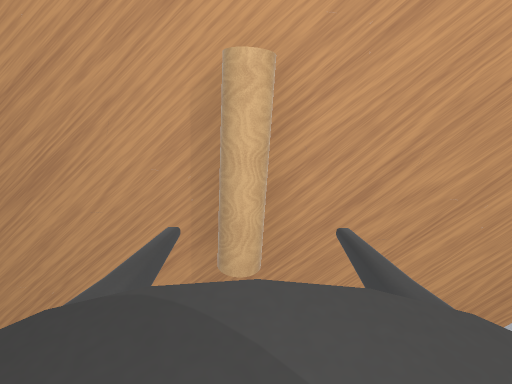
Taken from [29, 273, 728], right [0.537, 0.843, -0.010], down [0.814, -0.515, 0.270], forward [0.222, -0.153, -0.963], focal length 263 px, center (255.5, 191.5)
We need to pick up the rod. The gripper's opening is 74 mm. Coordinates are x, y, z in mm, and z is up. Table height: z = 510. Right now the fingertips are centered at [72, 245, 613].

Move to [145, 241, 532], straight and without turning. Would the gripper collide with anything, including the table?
Yes

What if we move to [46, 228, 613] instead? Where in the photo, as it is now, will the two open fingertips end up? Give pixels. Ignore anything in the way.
[115, 205] and [275, 206]

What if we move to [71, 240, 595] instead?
[180, 220] and [316, 221]

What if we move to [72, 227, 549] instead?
[185, 207] and [288, 207]
